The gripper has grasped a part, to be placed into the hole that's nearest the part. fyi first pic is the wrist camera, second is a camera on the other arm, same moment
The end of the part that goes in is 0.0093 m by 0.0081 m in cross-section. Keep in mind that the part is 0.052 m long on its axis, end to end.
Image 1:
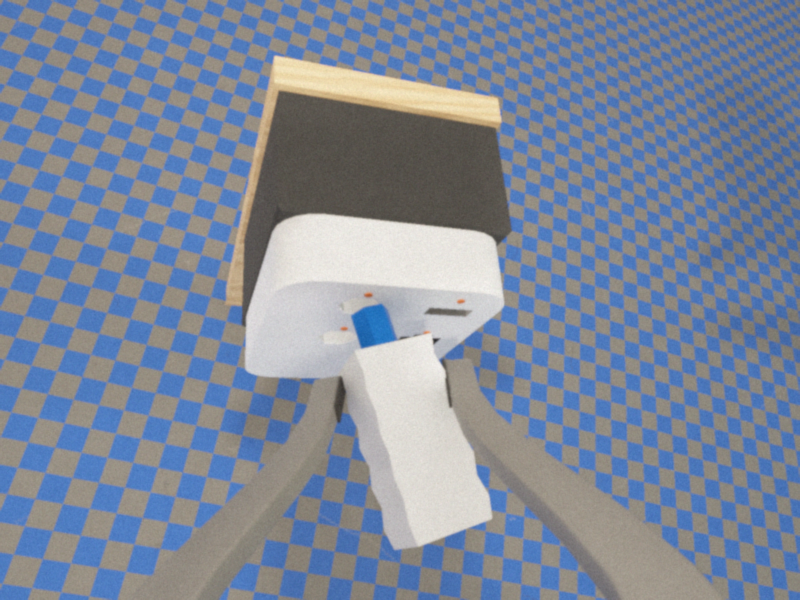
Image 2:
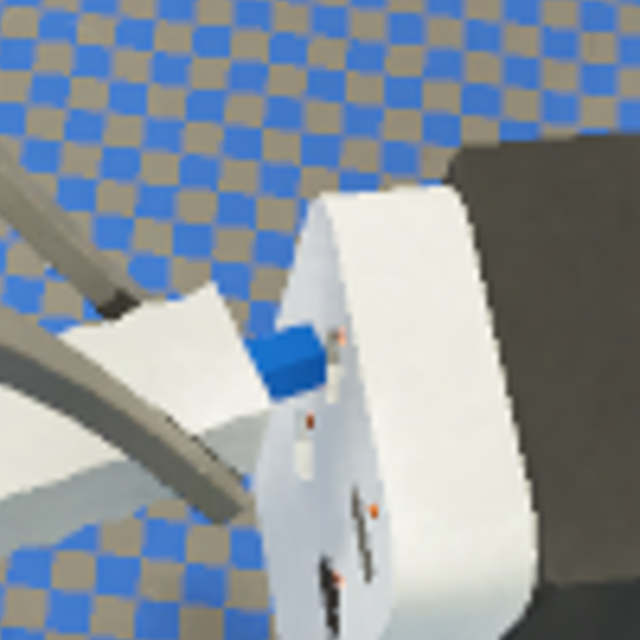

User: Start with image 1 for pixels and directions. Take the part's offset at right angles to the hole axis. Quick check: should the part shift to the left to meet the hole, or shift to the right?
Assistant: It should shift to the left.
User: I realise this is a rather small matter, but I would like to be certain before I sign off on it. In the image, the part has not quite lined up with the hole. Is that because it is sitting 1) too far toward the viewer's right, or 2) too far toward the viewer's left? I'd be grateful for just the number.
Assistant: 1
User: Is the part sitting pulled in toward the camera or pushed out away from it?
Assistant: Pulled in toward the camera, 4.9 mm.
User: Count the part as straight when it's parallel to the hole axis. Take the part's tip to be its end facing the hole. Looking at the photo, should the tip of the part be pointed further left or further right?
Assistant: It should be pointed further right.
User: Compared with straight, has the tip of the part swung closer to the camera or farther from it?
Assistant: closer
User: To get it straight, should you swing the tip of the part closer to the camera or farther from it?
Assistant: farther
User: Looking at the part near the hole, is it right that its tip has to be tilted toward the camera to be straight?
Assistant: No
